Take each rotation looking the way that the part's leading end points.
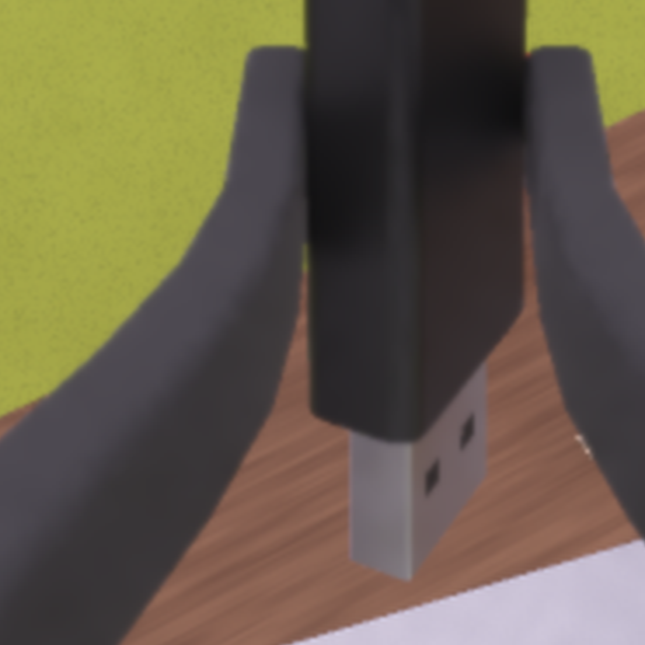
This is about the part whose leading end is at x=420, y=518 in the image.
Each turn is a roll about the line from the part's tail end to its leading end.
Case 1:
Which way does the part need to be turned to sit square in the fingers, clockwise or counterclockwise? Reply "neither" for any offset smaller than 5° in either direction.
counterclockwise
